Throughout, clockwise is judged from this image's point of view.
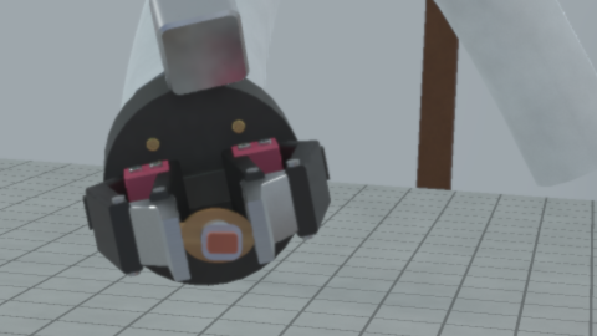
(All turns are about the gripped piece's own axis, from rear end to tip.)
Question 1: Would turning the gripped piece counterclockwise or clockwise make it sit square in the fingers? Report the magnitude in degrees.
12 degrees counterclockwise
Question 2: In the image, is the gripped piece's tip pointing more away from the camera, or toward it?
toward
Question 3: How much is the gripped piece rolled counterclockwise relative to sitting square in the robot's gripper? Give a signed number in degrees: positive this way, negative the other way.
-12
